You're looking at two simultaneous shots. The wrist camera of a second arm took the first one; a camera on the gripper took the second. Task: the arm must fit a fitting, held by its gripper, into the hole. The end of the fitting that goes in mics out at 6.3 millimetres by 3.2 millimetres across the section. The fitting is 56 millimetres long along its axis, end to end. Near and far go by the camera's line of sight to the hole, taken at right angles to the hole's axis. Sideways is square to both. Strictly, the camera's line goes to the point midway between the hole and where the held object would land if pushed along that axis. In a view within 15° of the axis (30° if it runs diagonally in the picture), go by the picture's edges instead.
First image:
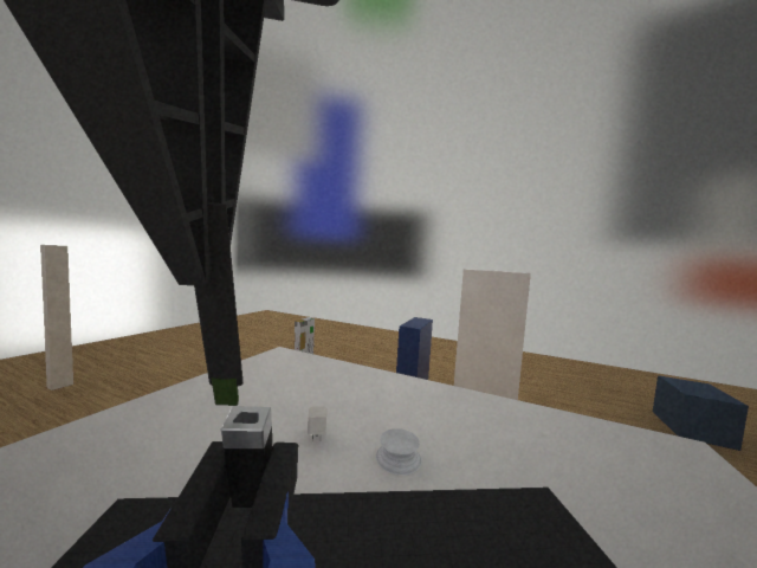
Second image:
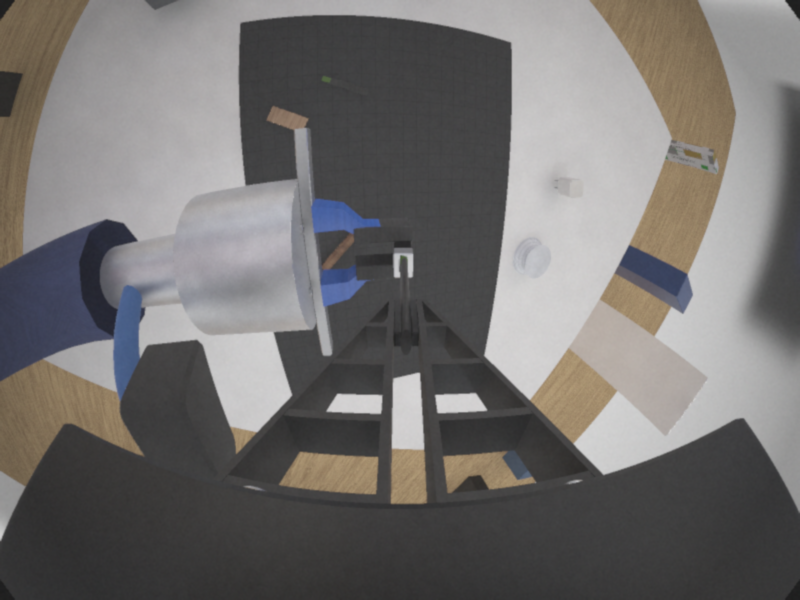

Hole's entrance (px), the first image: (247, 417)
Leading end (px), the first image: (228, 401)
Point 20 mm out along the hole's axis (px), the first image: (242, 363)
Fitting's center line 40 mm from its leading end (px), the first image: (212, 274)
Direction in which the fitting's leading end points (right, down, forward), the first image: [-0.11, 0.91, 0.39]
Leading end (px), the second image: (403, 261)
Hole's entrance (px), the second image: (403, 266)
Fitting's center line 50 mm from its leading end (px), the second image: (405, 329)
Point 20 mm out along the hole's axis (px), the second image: (403, 286)
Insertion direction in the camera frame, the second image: [0.00, -0.50, 0.86]
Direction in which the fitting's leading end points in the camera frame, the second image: [0.00, -0.50, 0.86]
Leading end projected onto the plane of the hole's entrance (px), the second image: (403, 256)
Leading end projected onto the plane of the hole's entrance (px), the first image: (230, 416)

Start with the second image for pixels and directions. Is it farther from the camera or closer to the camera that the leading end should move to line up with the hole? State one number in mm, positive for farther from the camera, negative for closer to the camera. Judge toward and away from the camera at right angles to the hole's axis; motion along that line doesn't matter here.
+4.8

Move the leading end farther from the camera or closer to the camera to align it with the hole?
Farther

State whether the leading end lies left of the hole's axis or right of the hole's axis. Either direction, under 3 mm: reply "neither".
neither

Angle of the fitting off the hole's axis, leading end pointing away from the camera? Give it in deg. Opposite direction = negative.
0.0
